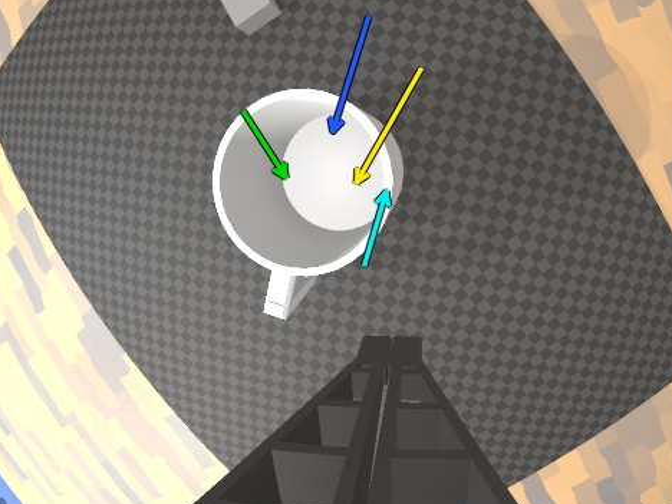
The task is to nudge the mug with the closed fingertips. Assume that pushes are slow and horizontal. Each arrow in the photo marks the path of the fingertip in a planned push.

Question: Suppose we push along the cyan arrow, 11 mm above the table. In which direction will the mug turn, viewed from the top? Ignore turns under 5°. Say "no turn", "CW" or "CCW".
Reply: CCW
